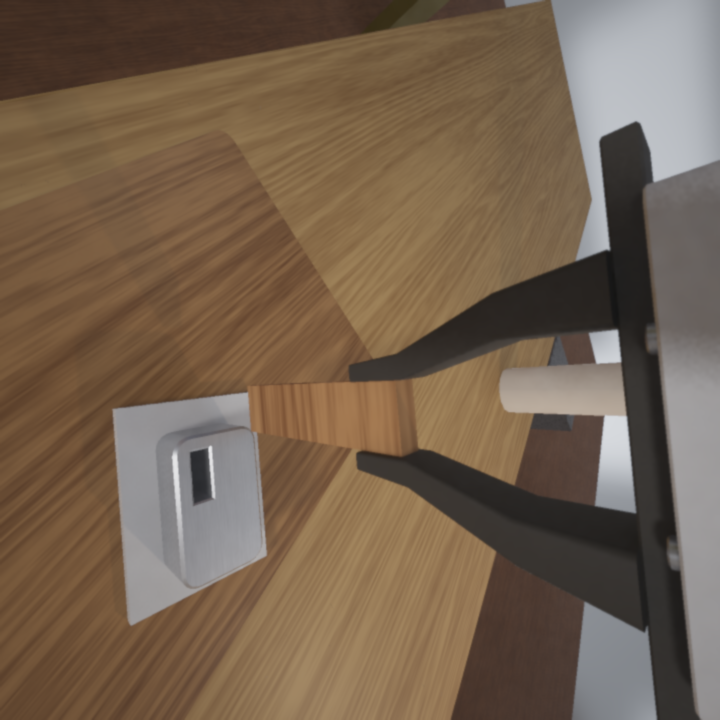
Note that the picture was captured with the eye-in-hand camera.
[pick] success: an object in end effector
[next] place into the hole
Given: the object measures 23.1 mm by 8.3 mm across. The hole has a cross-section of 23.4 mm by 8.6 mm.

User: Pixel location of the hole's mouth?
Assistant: x=202, y=475

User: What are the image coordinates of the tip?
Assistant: x=256, y=407

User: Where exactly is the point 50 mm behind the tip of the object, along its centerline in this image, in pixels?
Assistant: x=313, y=410

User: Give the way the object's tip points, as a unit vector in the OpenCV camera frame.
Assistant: [-0.69, 0.07, 0.72]

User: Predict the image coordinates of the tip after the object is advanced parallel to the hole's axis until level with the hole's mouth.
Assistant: x=254, y=407

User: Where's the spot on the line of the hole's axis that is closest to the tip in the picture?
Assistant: x=204, y=476

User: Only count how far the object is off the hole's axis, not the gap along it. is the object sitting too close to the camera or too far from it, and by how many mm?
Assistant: too far from the camera, 16.6 mm

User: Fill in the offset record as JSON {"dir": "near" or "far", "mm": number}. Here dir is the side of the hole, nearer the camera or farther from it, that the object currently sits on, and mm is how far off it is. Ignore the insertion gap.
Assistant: {"dir": "far", "mm": 16.6}

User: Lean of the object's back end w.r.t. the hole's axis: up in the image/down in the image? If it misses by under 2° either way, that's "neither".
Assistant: neither

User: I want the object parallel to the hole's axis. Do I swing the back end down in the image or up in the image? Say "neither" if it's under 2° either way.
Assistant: neither

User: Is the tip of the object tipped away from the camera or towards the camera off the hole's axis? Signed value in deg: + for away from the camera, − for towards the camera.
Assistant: 2

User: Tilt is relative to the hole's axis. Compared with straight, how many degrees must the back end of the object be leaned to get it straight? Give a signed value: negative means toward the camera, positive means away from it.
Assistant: +2°

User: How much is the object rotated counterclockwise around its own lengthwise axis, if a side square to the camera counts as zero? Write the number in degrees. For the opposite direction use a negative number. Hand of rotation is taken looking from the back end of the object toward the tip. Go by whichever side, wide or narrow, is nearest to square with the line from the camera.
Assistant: 11

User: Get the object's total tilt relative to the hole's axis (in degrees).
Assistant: 2°
